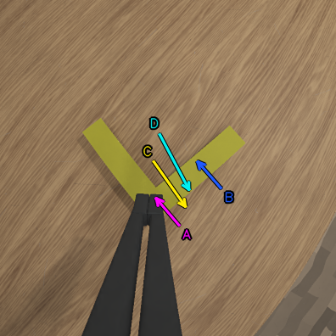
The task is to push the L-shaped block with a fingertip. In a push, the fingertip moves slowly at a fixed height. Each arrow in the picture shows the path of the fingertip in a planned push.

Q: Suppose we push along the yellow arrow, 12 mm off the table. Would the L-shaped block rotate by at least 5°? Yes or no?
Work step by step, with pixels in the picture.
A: The push goes from [153, 161] to [185, 206].
In the picture, it goes mostly down.
The center of mass is at [160, 168].
The push's line passes through the center of mass.
Pushing down, through the center of mass, slides it with almost no turn.
Answer: No
